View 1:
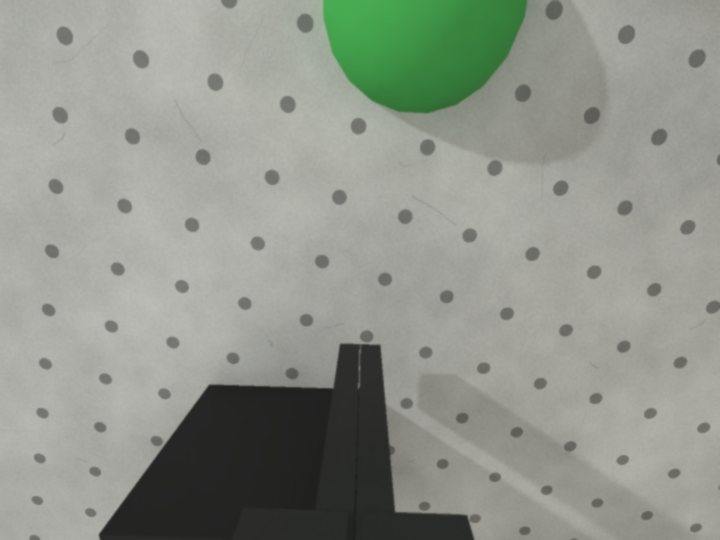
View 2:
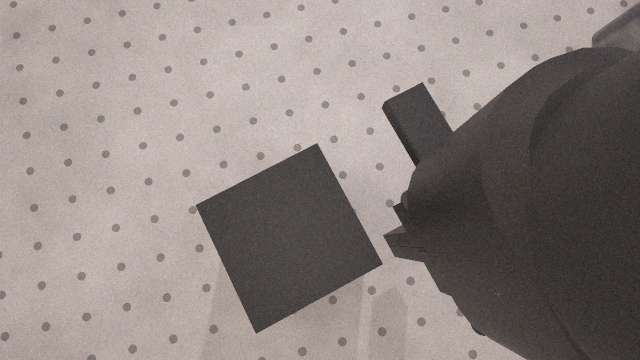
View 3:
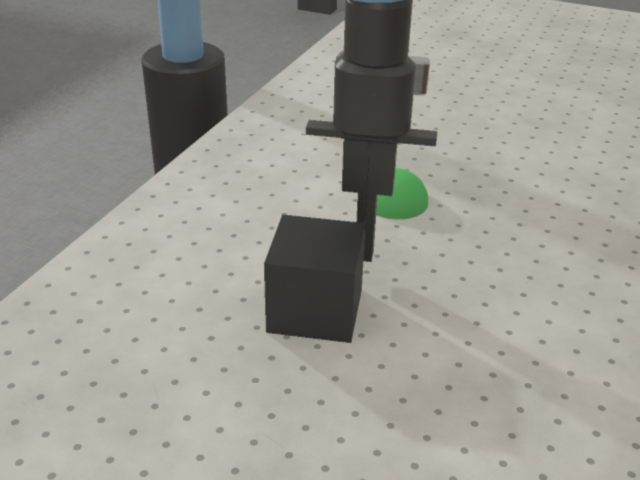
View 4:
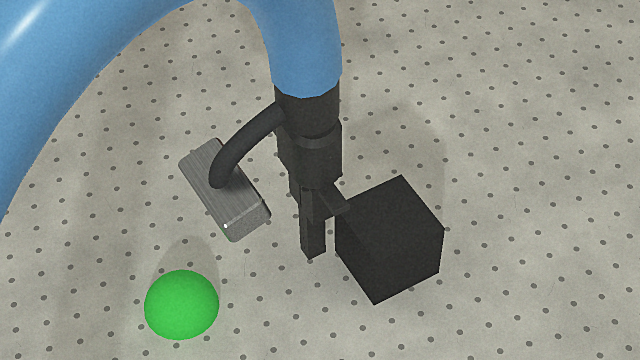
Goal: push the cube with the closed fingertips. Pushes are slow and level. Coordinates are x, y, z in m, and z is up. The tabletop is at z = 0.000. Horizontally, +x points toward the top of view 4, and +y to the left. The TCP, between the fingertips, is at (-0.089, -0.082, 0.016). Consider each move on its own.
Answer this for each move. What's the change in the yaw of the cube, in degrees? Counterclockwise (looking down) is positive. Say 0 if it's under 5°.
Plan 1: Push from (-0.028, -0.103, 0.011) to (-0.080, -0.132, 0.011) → 0
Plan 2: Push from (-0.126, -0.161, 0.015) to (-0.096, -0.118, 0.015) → -24
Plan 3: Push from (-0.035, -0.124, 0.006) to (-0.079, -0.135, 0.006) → 0
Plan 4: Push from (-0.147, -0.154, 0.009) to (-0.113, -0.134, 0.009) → -9
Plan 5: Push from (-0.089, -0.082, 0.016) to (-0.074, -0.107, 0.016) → -15
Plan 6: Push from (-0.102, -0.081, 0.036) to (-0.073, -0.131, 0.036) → -28
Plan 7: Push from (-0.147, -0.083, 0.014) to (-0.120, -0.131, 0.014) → 12
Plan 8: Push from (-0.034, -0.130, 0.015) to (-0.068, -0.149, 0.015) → -20
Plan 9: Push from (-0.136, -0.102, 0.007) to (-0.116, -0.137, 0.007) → 14
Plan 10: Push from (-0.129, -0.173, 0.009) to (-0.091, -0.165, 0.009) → 26
